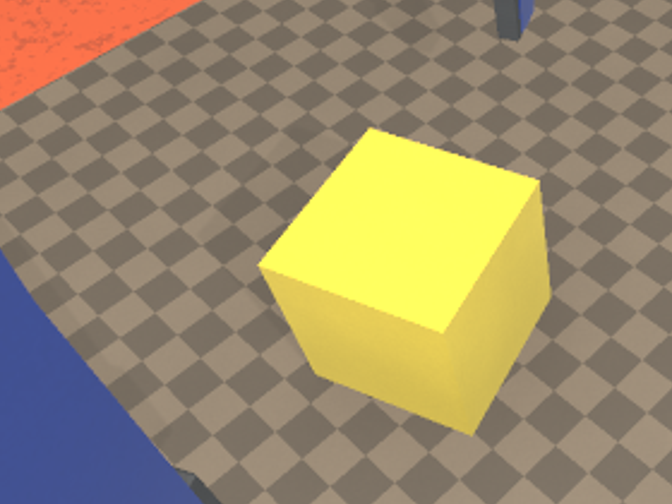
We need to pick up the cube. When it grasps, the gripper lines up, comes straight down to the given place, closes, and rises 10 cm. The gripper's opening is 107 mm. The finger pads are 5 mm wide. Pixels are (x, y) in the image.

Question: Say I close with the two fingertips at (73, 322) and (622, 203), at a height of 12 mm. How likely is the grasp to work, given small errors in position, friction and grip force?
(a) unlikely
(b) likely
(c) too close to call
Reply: a
